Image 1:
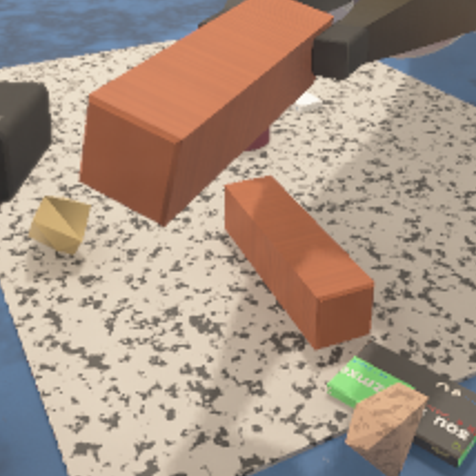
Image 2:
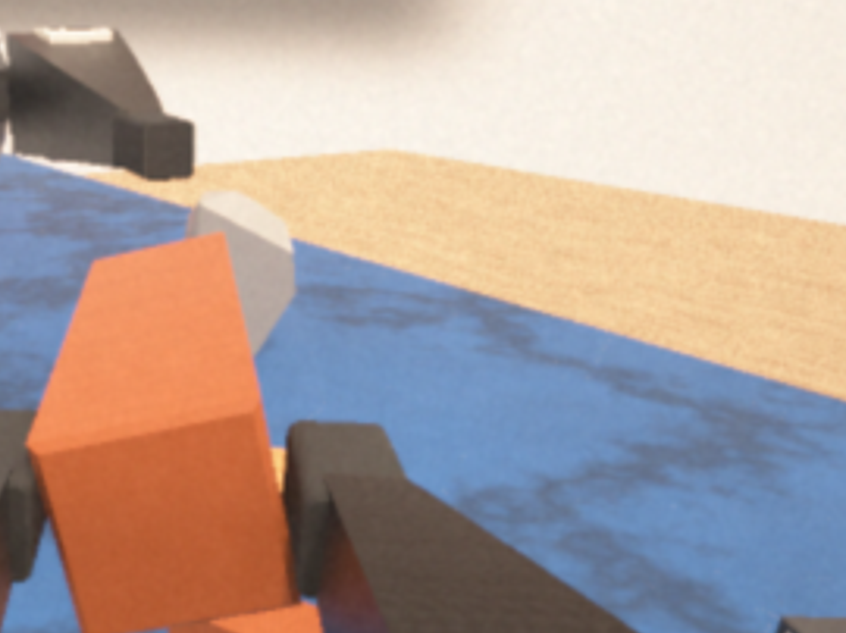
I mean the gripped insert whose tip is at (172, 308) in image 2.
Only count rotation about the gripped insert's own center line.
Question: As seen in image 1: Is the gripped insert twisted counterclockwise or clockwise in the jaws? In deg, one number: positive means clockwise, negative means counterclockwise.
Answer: +15

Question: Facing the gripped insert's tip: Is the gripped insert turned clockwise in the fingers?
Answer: Yes

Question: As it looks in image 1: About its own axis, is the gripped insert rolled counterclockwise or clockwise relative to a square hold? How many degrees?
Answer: Clockwise, 15°

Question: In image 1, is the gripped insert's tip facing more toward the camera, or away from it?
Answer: Toward

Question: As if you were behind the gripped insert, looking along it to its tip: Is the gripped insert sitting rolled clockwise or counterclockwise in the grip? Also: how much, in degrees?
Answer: Counterclockwise, 15°
